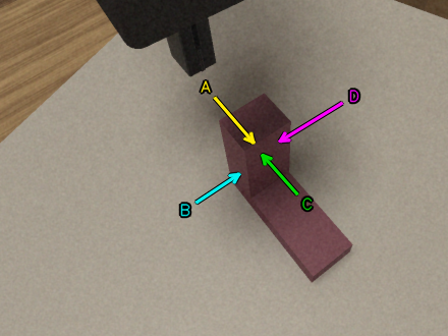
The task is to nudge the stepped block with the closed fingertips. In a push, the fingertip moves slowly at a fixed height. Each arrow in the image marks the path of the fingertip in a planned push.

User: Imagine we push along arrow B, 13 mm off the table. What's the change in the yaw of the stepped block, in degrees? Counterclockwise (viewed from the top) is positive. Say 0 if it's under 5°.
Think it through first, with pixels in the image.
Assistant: The push goes from (196, 202) to (238, 174).
In the image, it goes mostly right.
The center of mass is at (271, 178). Projected to the push's height, it's at (272, 186).
The push's line passes above the center of mass.
Pushing right, above the center of mass, turns it clockwise.
Answer: -13
